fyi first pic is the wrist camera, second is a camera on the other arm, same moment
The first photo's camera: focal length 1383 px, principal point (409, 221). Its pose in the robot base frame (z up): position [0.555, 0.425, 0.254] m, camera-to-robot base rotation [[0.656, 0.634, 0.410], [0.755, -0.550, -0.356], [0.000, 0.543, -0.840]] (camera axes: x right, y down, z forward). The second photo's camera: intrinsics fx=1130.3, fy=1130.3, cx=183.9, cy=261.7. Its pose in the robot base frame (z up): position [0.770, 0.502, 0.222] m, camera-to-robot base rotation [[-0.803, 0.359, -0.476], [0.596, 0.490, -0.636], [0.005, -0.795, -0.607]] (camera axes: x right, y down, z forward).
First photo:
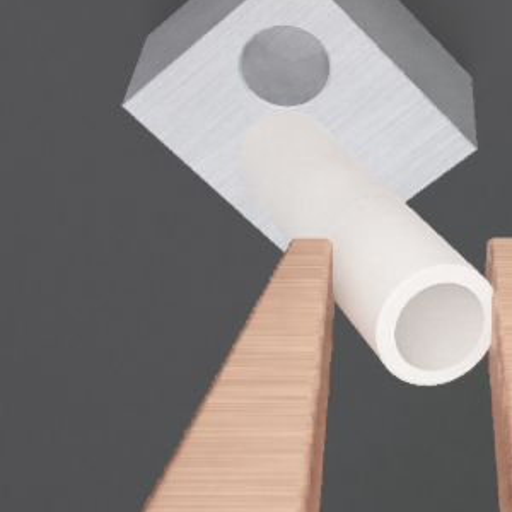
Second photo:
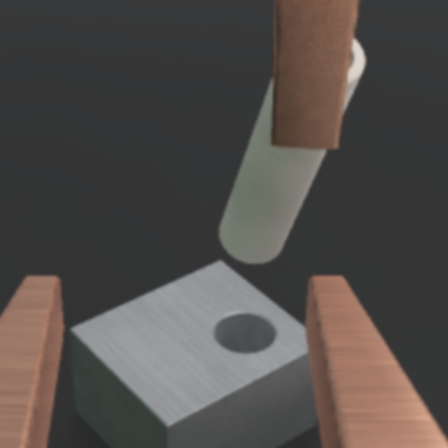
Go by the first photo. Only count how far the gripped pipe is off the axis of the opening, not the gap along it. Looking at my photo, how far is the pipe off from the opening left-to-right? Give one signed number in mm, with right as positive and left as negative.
+2.4 mm
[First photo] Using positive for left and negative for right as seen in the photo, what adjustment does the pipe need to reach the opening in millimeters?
+2.4 mm
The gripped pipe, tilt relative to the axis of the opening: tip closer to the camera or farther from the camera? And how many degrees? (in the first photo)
15° farther
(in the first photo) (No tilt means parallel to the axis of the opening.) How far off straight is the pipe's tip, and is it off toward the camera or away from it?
15°, away from the camera
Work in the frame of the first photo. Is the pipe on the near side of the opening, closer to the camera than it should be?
Yes
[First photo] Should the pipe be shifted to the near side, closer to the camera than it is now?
No
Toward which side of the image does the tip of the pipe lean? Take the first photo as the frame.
Left
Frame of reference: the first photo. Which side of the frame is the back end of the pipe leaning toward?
Right
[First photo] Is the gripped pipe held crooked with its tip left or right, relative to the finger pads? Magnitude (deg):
21° left
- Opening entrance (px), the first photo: (285, 68)
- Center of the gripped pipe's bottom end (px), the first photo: (285, 157)
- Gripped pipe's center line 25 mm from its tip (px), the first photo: (333, 210)
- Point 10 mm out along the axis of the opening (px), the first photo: (280, 94)
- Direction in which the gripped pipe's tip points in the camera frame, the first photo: [-0.35, -0.34, 0.87]
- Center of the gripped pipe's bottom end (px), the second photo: (251, 235)
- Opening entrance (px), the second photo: (244, 331)
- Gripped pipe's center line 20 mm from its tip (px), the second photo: (270, 188)
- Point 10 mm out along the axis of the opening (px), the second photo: (246, 301)
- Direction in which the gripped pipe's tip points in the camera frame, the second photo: [-0.16, 0.50, 0.85]
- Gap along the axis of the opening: 32.7 mm
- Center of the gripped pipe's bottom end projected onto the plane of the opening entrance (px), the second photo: (246, 338)
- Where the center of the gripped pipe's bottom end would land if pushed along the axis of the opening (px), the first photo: (298, 66)
